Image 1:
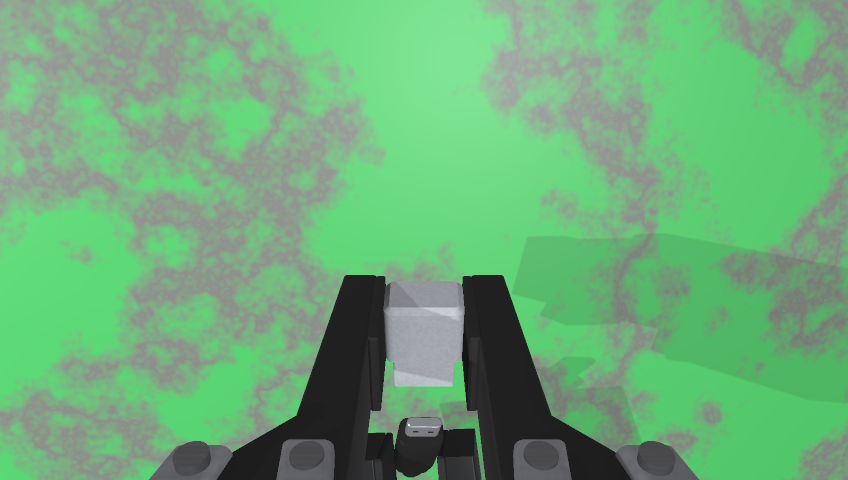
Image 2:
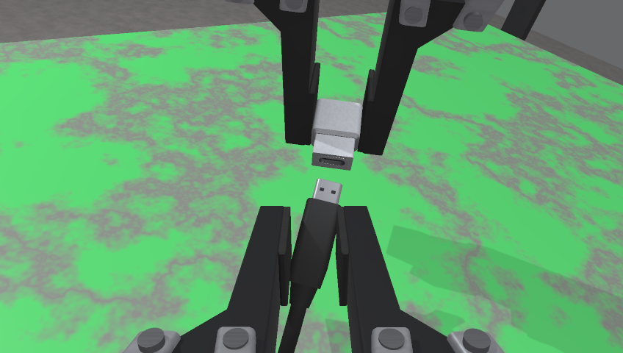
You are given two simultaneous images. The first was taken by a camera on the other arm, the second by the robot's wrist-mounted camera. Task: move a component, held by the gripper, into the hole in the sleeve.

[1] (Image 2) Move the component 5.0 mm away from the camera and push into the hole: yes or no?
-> No. Swing the component's tail end 6° right and 18° toward the camera, pivoting on its tip. Roll it 2° counterclockwise, as seen from its tail end. Then make that move, and push it straight in.
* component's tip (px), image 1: [424, 421]
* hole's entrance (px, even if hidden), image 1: [424, 373]
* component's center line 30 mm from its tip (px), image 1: [413, 458]
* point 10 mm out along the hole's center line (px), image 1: [424, 401]
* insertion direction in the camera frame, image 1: [0.00, -0.82, -0.57]
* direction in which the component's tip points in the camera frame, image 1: [0.11, -0.59, -0.80]
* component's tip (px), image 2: [329, 181]
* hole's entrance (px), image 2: [331, 161]
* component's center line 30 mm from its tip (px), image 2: [306, 277]
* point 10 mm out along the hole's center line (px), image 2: [328, 186]
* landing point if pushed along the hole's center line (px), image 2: [333, 152]
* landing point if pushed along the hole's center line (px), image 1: [424, 390]
